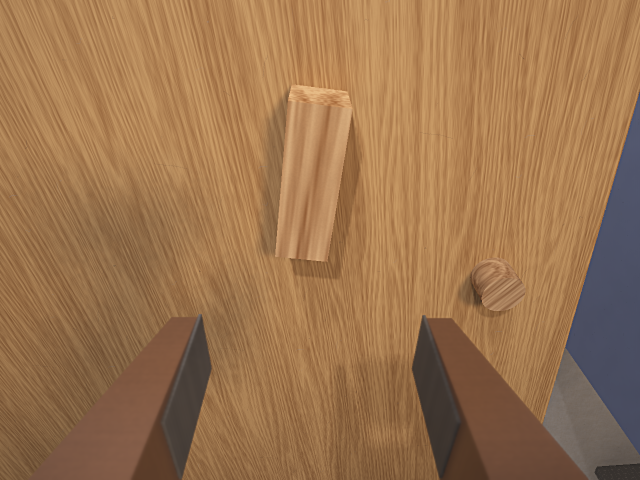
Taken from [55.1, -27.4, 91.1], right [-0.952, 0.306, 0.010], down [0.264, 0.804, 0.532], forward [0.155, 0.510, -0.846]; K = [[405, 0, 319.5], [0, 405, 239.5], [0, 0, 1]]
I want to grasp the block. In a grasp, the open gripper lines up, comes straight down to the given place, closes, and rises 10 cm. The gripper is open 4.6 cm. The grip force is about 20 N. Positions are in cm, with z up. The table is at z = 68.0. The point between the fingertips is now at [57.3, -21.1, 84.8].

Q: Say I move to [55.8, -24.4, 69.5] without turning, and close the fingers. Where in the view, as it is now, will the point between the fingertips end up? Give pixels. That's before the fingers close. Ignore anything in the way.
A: [320, 58]

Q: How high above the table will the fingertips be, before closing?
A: 1.5 cm

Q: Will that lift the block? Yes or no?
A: No

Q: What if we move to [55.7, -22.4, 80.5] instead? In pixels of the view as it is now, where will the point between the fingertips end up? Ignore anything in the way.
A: [349, 188]

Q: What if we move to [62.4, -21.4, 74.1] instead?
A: [205, 189]

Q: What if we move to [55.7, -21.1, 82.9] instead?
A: [372, 271]

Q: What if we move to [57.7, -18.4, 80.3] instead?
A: [325, 301]

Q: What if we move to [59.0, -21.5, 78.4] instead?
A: [262, 212]

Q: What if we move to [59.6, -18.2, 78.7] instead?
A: [279, 288]

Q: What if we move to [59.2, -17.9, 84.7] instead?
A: [282, 436]
